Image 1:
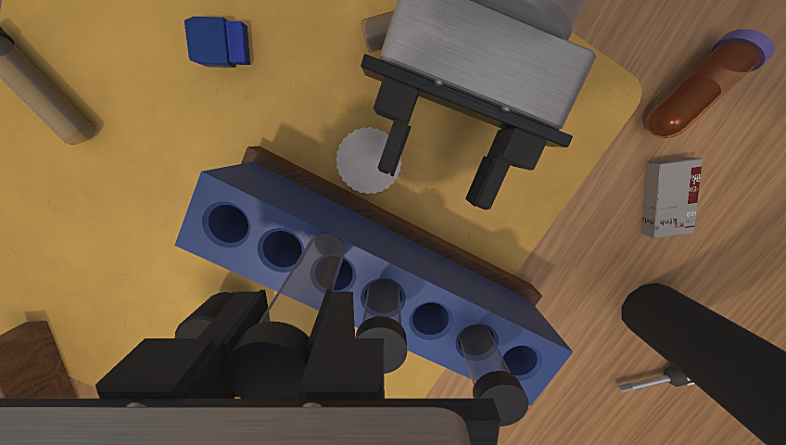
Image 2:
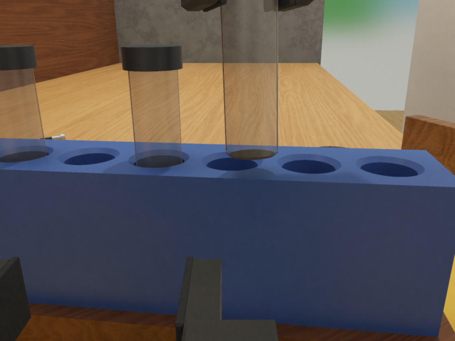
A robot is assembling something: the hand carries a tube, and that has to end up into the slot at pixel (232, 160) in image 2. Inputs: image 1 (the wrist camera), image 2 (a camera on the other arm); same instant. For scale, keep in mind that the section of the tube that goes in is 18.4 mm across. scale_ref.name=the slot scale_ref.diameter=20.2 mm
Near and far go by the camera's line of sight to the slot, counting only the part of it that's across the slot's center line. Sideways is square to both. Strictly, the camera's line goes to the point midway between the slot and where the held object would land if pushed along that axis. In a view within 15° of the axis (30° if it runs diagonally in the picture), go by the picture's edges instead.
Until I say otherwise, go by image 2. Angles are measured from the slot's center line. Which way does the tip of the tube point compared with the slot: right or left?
Right

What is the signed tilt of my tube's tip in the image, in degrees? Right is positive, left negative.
2°

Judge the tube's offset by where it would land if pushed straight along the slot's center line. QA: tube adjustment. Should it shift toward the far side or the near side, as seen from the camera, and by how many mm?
Far side, 14.8 mm

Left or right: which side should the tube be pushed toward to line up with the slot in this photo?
left

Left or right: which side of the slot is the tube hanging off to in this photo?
right

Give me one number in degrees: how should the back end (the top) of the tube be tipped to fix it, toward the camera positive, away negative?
+4°

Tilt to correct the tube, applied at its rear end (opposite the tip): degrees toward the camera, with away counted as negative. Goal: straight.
4°

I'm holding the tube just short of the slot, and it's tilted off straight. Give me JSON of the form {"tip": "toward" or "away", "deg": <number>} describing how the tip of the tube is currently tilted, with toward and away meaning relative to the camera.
{"tip": "toward", "deg": 4}
